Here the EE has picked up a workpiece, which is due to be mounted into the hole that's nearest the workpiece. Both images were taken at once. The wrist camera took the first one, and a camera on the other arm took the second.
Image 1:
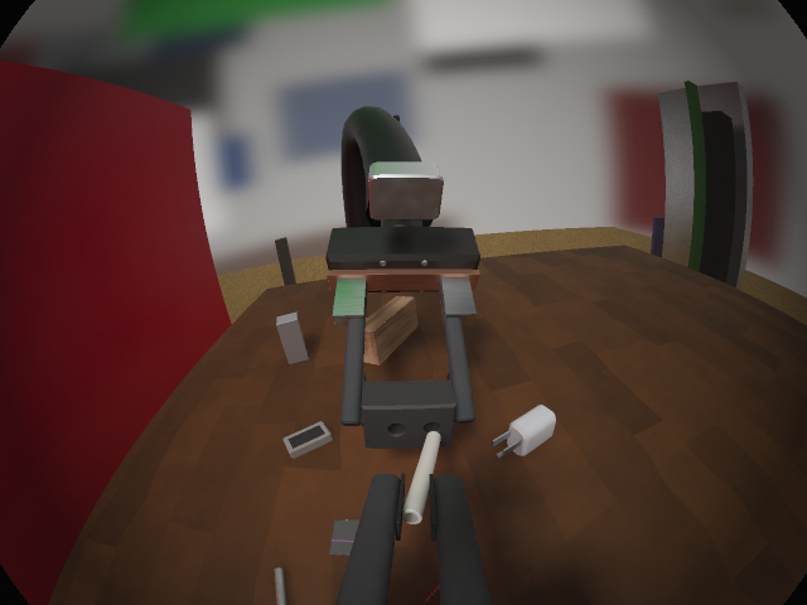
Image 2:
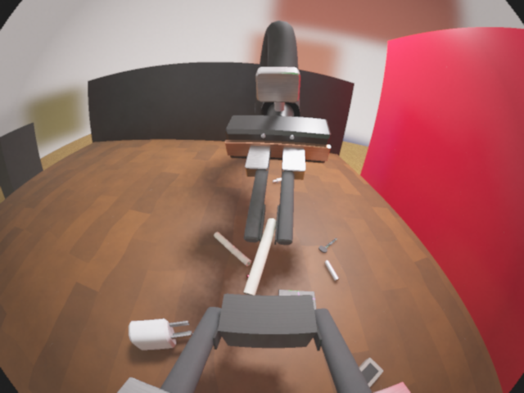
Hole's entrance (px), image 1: (431, 429)
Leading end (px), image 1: (433, 437)
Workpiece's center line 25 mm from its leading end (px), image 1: (427, 459)
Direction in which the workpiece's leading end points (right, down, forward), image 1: [0.20, -0.08, 0.98]
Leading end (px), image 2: (249, 294)
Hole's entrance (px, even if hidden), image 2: (248, 305)
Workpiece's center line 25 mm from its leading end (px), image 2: (258, 265)
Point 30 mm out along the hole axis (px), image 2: (251, 273)
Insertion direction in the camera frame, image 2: [-0.03, 0.54, -0.84]
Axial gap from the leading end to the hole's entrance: 9.1 mm
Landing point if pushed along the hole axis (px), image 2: (248, 305)
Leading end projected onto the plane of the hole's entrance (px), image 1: (432, 427)
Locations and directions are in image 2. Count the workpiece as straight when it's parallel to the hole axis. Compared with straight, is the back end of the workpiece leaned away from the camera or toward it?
Toward the camera
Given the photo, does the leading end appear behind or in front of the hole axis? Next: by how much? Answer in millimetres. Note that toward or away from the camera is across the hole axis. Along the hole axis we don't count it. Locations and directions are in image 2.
In front, 1.4 mm
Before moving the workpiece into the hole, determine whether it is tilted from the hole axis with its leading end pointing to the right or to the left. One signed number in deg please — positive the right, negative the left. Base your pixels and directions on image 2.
-13
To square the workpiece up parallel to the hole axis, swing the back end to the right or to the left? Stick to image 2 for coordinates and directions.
Left
